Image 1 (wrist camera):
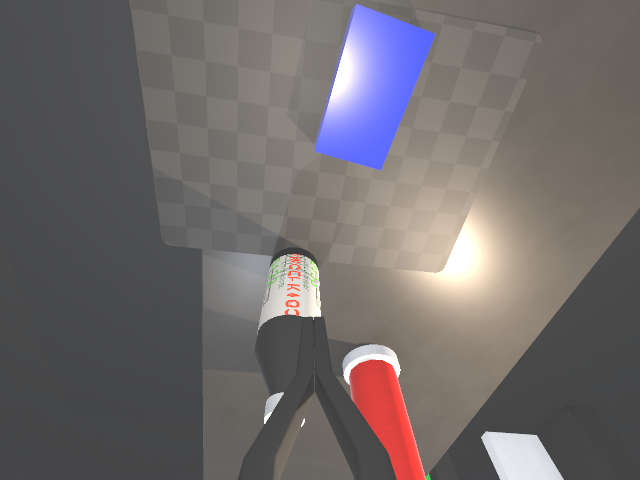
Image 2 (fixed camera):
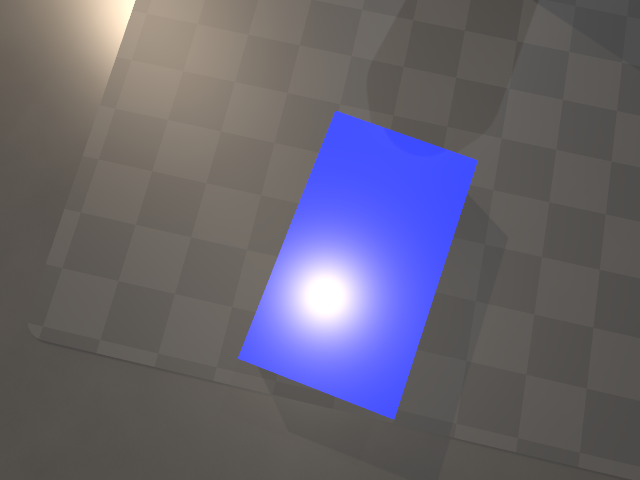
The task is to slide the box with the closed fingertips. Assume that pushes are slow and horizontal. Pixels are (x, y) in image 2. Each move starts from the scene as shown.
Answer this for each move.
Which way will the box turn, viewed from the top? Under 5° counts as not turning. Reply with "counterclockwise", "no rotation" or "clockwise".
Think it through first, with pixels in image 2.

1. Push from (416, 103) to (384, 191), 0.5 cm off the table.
Center of mass: (359, 259)
Looking along the push, its line passes 0.1 cm left of the center of mass.
That leaves almost no lever to turn it.
Answer: no rotation

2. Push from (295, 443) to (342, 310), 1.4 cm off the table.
Center of mass: (359, 259)
Looking along the push, its line passes 0.1 cm right of the center of mass.
That leaves almost no lever to turn it.
Answer: no rotation

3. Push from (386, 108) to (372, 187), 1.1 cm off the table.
Center of mass: (359, 259)
The line of the push goes through the center of mass.
That leaves almost no lever to turn it.
Answer: no rotation

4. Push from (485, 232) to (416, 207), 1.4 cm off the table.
Center of mass: (359, 259)
Looking along the push, its line passes 3.3 cm right of the center of mass.
Pushing on the right turns it counterclockwise.
Answer: counterclockwise

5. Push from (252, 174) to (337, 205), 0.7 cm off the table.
Center of mass: (359, 259)
Looking along the push, its line passes 2.2 cm left of the center of mass.
Pushing on the left turns it clockwise.
Answer: clockwise
